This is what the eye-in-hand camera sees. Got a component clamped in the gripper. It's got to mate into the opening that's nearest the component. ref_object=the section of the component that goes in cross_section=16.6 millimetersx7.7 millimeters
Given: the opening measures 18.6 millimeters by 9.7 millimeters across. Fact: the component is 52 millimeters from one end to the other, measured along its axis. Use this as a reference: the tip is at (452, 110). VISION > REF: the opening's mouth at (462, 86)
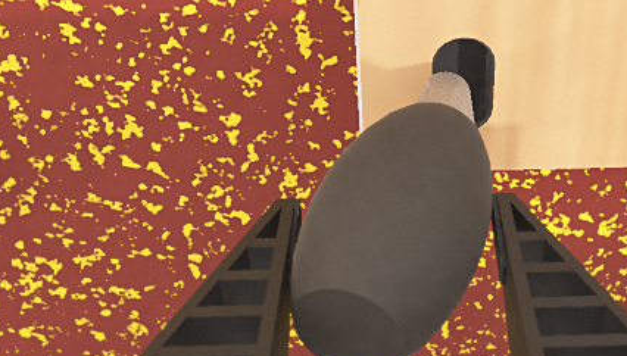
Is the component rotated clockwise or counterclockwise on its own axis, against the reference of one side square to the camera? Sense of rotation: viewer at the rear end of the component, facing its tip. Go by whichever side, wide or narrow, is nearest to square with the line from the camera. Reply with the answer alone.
Counterclockwise
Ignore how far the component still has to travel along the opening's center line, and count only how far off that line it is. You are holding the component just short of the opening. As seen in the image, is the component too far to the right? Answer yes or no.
No
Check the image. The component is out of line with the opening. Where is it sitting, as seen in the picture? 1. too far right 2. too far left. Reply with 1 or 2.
2
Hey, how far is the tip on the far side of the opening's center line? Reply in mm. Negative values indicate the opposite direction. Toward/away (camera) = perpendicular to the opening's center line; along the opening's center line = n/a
2.2
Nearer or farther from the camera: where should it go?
nearer
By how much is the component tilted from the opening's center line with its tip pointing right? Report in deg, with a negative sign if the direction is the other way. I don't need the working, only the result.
19
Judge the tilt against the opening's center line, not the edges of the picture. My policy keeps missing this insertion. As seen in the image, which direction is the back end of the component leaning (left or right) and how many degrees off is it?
Left, 19 degrees
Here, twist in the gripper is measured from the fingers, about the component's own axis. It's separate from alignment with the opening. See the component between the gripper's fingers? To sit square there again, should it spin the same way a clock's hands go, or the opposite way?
It should spin the same way as a clock's hands, by 9°.
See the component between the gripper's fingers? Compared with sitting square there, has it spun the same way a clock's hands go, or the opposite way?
It has spun the opposite way to a clock's hands, by 9°.
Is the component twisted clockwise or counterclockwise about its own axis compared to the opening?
Counterclockwise
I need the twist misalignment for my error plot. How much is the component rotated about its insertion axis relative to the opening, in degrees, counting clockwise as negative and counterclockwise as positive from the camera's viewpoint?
9°
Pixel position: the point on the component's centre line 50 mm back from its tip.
(353, 322)
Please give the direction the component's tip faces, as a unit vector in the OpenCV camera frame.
[0.28, -0.57, 0.77]
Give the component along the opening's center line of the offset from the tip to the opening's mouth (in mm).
3.7 mm
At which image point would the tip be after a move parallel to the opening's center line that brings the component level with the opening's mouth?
(451, 98)
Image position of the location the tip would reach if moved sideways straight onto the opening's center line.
(464, 98)
